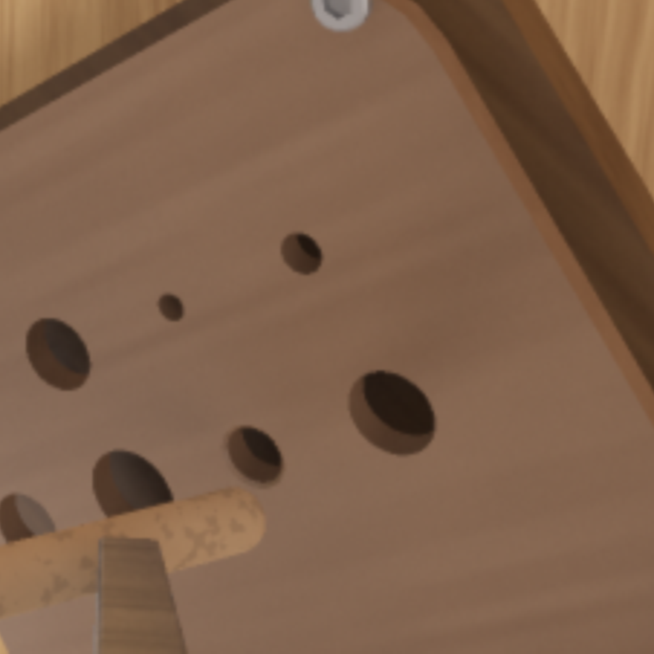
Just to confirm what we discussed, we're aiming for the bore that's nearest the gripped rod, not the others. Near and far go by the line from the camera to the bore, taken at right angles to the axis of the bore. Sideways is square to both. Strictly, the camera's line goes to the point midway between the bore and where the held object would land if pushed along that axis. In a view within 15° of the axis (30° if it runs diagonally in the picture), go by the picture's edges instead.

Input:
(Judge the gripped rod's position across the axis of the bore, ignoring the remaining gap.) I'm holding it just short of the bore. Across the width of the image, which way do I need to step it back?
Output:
To the left.

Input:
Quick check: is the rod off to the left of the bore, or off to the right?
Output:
It's off to the right.

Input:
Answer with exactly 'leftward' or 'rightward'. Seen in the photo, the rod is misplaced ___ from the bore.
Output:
rightward

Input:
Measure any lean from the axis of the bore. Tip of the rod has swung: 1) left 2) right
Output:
2

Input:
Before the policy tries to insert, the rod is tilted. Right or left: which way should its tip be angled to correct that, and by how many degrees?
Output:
Left, 29 degrees

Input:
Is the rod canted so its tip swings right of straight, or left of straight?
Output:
Right

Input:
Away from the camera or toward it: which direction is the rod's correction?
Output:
Away from the camera.

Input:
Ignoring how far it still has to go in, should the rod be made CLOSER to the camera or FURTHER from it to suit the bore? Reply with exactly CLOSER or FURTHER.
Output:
FURTHER

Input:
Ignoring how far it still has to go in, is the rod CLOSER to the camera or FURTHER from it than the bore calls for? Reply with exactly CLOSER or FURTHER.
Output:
CLOSER
